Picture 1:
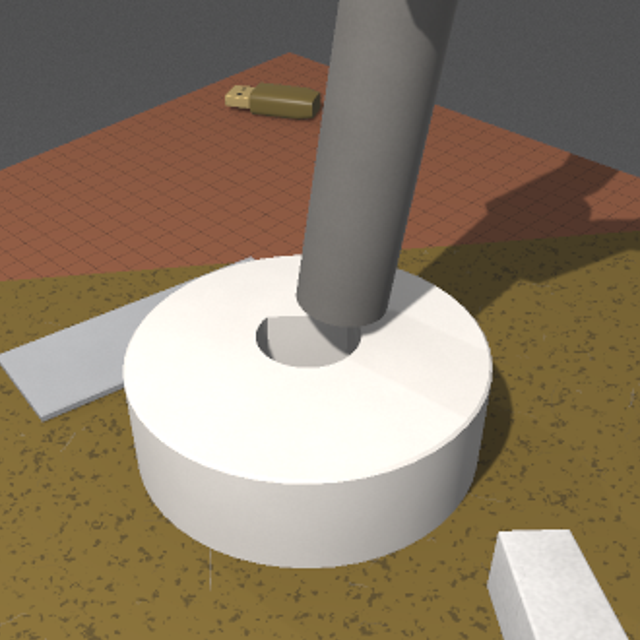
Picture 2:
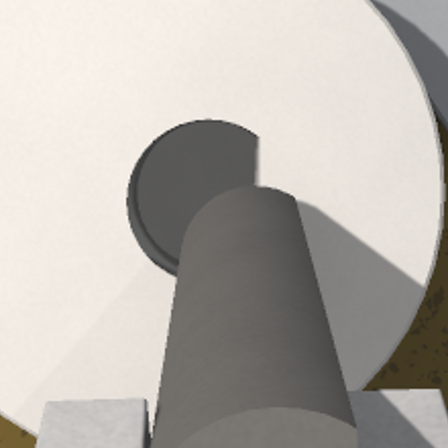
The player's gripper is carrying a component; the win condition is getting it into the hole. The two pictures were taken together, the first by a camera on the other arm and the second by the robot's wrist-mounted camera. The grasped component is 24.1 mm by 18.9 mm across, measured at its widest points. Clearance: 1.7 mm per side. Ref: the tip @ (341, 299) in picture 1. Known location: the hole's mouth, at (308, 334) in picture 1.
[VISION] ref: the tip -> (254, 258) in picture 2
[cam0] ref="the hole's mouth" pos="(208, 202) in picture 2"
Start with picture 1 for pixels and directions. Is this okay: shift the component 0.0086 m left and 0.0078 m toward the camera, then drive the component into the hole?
Not yet. Swing the component's back end 7.6° left, pivoting on its tip. Then make that move, and guide it straight in.
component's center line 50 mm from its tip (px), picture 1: (377, 113)
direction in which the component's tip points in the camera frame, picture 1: [-0.08, 0.71, 0.70]
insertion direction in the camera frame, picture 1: [0.06, 0.72, 0.70]
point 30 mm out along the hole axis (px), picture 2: (207, 213)
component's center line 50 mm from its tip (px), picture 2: (261, 347)
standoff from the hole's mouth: 0.0057 m
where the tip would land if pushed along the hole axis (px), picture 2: (253, 255)
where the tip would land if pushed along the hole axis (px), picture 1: (341, 317)
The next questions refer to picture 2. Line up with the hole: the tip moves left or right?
left
